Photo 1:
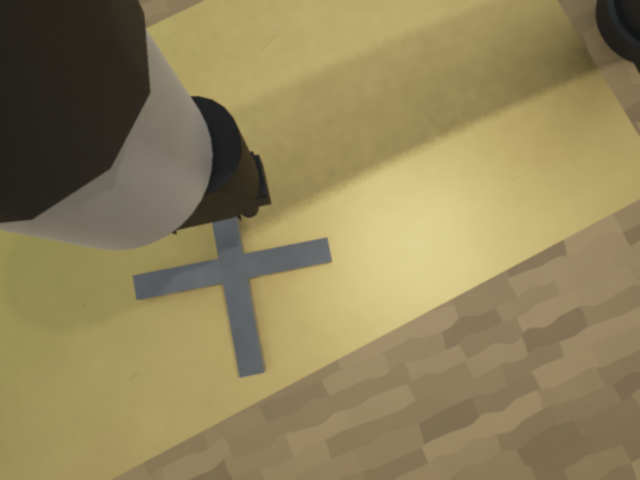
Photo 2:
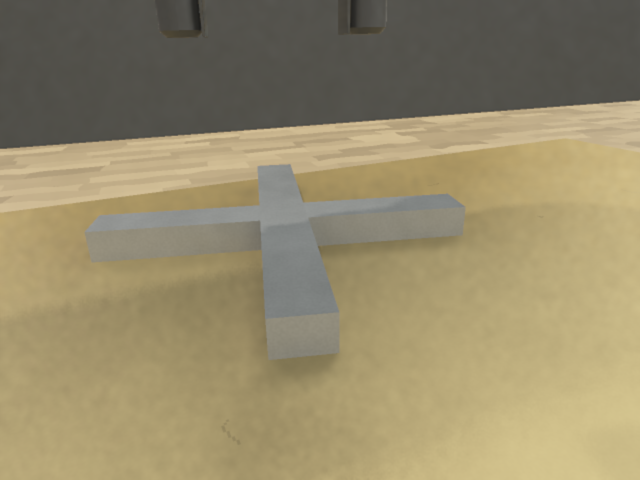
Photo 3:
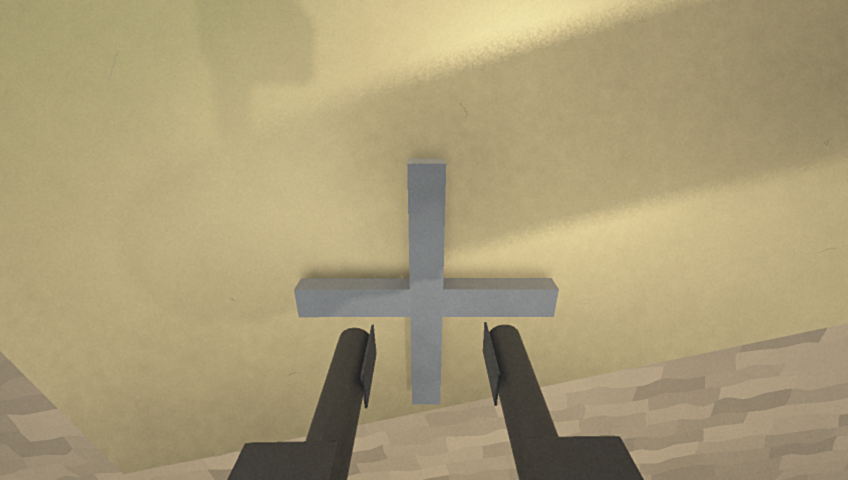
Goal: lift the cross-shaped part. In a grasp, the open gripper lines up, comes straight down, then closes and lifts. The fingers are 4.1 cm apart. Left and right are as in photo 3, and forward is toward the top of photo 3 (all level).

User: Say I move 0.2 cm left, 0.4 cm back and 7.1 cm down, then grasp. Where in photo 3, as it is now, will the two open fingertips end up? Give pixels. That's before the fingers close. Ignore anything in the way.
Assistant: [387, 261] and [459, 259]

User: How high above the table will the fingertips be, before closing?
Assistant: 0.9 cm

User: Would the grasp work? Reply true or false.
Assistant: true

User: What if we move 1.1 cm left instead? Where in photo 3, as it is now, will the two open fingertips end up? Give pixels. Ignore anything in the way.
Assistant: [345, 339] and [453, 336]

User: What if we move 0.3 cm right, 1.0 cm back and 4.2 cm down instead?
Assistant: [393, 300] and [475, 298]

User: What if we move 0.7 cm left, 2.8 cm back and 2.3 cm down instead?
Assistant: [369, 354] and [456, 352]

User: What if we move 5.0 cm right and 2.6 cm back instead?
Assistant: [499, 389] and [600, 387]

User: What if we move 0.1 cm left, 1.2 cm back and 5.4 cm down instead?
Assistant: [388, 289] and [465, 288]
